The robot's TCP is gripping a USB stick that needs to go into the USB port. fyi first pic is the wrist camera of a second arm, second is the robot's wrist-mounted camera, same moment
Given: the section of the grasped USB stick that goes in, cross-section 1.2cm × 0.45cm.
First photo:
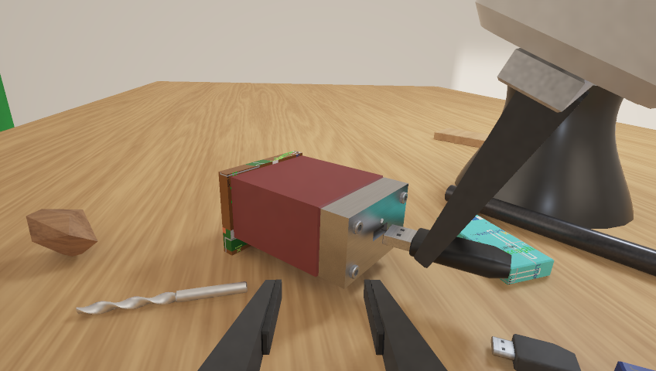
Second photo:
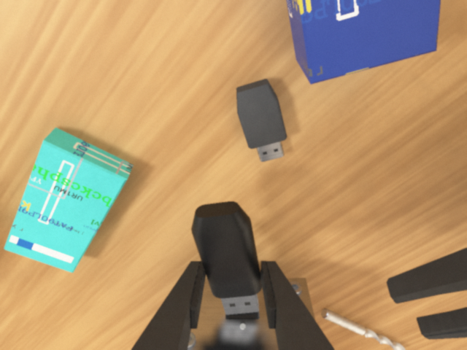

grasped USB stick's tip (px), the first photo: [387, 233]
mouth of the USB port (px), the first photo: [380, 231]
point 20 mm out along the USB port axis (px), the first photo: [423, 246]
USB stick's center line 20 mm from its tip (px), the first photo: [434, 246]
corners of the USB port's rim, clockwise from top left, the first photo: [373, 231], [387, 221], [386, 231], [372, 241]
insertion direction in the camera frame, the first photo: [-0.79, -0.24, 0.56]
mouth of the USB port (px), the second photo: [242, 313]
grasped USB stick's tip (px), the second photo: [242, 307]
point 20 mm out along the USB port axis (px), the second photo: [243, 278]
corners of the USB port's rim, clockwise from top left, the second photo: [225, 307], [258, 306], [259, 319], [225, 319]
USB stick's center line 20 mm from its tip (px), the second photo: [233, 272]
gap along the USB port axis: 3 mm
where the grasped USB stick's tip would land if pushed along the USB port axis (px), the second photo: [242, 313]
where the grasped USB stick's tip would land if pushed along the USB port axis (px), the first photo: [380, 231]
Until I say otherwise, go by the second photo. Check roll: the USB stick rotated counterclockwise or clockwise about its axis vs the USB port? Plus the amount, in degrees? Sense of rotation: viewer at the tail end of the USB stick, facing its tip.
1° clockwise
